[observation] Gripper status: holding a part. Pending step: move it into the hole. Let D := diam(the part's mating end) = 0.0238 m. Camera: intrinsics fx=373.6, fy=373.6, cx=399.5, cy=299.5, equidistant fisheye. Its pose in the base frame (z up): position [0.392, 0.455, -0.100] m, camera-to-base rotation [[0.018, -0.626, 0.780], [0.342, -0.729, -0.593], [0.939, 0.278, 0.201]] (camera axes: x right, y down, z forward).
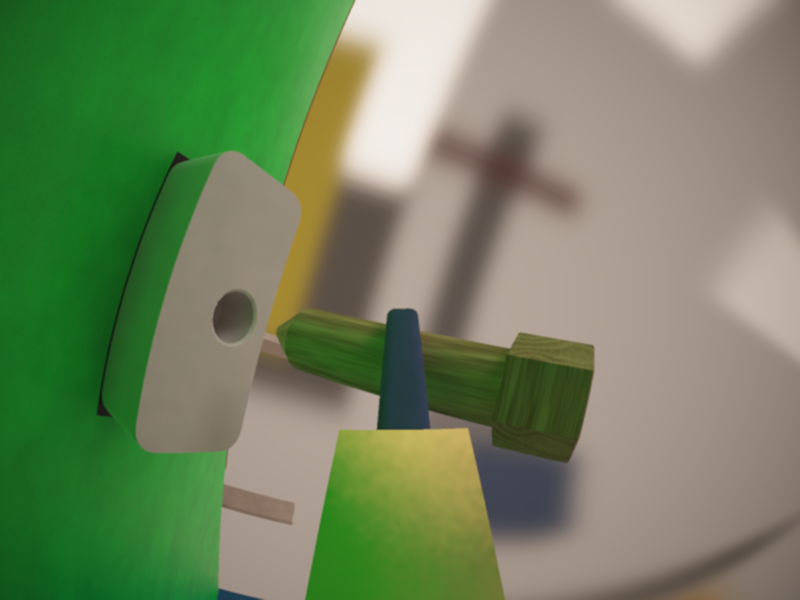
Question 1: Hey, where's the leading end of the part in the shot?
(280, 331)

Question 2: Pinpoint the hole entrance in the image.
(235, 318)

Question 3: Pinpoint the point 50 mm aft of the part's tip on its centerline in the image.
(389, 361)

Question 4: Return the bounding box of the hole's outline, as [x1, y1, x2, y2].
[214, 291, 255, 344]

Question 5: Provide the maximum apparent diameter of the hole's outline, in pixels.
53 px

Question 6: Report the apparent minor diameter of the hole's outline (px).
40 px

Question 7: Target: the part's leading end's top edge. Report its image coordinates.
(282, 325)

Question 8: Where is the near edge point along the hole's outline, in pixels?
(215, 311)

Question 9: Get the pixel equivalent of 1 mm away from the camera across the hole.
1.7

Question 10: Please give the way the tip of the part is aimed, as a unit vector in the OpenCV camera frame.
[-0.88, -0.15, 0.44]

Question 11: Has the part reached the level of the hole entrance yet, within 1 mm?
No

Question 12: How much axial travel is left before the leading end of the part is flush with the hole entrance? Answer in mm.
29.7 mm

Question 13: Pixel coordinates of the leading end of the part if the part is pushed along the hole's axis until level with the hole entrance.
(235, 318)

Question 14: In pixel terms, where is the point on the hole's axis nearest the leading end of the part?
(280, 331)

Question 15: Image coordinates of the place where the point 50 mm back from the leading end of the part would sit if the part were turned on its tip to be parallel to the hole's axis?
(389, 361)

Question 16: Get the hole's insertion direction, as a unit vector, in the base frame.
[0.42, -0.46, -0.78]

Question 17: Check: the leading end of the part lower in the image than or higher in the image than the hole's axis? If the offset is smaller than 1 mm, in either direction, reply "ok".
ok

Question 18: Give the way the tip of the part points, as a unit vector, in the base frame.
[0.42, -0.46, -0.78]

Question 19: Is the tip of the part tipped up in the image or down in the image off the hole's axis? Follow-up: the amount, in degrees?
0°

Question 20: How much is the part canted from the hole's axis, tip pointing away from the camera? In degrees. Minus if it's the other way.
0
